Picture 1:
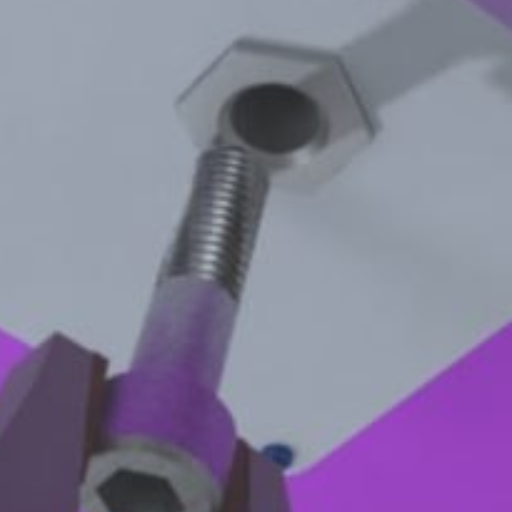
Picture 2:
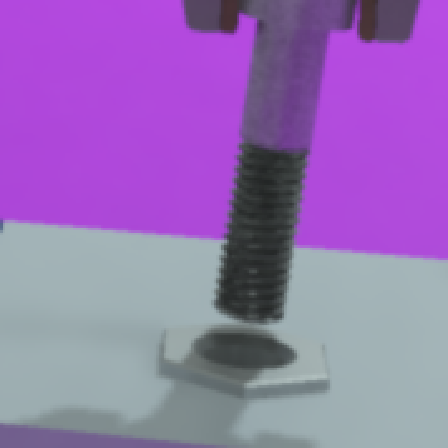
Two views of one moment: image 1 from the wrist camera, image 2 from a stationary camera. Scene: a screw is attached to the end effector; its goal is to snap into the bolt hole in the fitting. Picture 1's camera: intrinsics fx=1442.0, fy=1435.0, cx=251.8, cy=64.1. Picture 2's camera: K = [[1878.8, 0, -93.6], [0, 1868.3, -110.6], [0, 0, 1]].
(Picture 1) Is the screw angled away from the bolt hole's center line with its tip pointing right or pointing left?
right

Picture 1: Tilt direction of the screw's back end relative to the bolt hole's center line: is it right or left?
left

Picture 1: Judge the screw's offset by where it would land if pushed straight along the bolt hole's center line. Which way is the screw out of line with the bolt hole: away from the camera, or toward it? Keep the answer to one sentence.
It is out of line away from the camera.

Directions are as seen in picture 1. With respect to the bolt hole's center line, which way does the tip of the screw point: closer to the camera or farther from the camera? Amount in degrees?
farther, 2.8 deg

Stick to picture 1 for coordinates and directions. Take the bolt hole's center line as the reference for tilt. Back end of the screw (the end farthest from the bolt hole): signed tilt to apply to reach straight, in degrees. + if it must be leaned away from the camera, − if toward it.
2.8°

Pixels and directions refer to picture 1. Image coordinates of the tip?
x=231, y=174

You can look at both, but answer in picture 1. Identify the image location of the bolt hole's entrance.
x=273, y=126

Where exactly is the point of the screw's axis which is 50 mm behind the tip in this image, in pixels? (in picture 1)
x=141, y=493

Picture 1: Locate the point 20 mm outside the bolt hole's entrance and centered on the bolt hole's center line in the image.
x=258, y=239

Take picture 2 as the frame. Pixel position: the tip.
x=248, y=312

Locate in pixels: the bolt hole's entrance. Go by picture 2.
x=244, y=350

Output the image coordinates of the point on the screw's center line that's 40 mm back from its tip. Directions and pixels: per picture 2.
x=292, y=27

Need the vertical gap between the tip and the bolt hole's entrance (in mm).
3 mm

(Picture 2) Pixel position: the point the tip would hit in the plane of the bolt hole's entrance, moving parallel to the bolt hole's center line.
x=246, y=331

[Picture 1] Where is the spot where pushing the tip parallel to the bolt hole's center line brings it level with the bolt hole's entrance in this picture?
x=234, y=159
